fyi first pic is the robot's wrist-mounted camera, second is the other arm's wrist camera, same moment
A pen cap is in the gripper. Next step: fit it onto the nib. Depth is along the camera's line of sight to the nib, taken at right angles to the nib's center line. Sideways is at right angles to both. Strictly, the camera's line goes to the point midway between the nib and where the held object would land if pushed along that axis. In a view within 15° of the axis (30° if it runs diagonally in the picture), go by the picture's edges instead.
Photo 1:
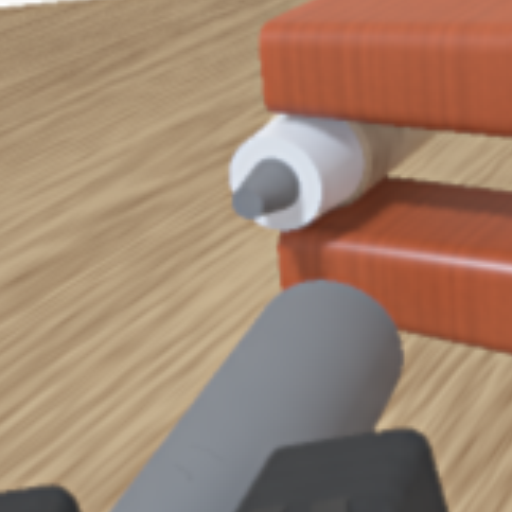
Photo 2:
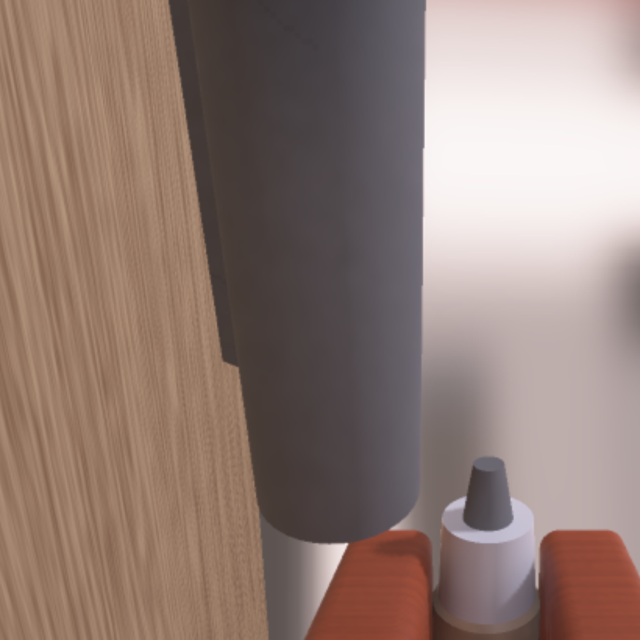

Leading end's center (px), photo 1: (329, 350)
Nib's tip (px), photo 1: (247, 203)
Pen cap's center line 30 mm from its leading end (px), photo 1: (235, 501)
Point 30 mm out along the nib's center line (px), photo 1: (57, 336)
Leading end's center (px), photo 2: (339, 489)
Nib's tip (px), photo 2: (488, 463)
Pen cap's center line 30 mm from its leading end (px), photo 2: (316, 107)
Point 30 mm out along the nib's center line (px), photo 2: (494, 112)
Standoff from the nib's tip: 0.13 cm
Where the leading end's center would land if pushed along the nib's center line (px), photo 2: (340, 503)
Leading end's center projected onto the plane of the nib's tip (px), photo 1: (335, 344)

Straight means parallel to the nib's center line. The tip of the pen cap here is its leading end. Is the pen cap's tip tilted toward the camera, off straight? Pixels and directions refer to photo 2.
No.

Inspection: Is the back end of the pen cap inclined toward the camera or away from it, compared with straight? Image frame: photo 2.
The back end is inclined 11° toward the camera.

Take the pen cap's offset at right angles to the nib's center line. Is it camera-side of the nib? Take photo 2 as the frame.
Yes.

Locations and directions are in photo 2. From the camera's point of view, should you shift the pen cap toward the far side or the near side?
The far side

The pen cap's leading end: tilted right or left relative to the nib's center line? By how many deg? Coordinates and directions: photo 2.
Left, 1 deg
